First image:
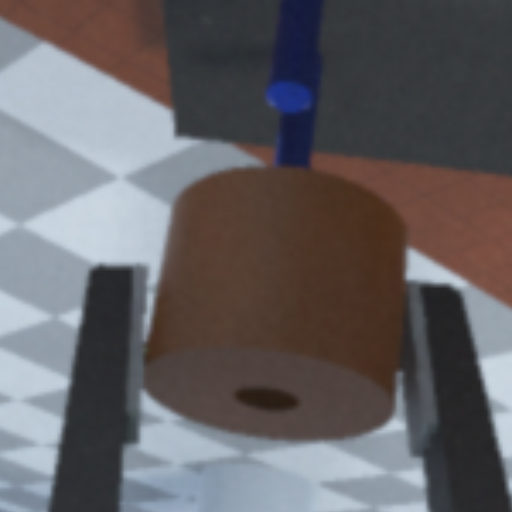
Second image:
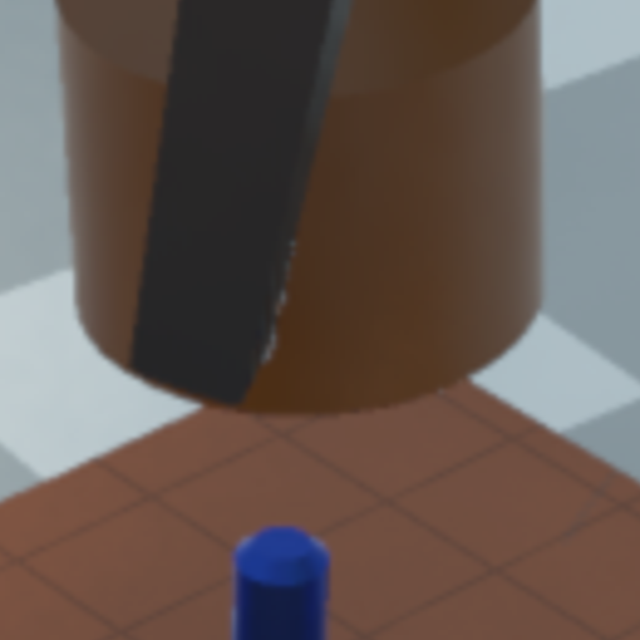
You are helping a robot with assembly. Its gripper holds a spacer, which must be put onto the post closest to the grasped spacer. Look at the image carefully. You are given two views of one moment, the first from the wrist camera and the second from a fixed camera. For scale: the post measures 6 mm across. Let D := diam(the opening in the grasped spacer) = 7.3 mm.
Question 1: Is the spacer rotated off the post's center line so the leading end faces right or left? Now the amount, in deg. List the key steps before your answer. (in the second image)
Leading end at (310, 292)
10 mm back along its center line: (304, 148)
If it were straight, that would be at (315, 149)
The difference has a component of 10.3 px left
At about 16.91 px/mm, that's 10.3 / 16.91 = 0.6 mm
Its tail end leans asin(0.6 / 10) = 3° that way, so its leading end points right
Final answer: right, 3°
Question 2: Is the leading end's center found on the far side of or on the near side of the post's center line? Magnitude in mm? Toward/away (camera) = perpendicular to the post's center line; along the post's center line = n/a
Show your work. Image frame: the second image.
The second image: leading end at (310, 292), post at (282, 542)
The first image: leading end at (289, 229), post at (288, 103)
Let g be the gap along the axis, d the offset away from the second image's camera, and s the offset to the right in the second image
s ≈ 1.2 mm
In the second image it looks 15.1 mm out along the axis: 0.82 g + 0.57 d = 15.1
In the first image it looks 2.3 mm across the axis (right is positive): -0.98 d - 0.22 s = 2.3
Solving: g = 20.2 mm, d = -2.6 mm
Final answer: near side, 2.6 mm
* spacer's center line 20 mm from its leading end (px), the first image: (268, 387)
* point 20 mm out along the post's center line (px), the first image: (269, 232)
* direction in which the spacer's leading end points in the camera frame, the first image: [0.16, -0.90, 0.40]
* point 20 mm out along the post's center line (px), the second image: (291, 271)
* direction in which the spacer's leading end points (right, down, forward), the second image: [-0.01, 0.85, 0.53]
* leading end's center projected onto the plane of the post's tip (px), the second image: (301, 567)
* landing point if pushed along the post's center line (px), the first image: (307, 97)
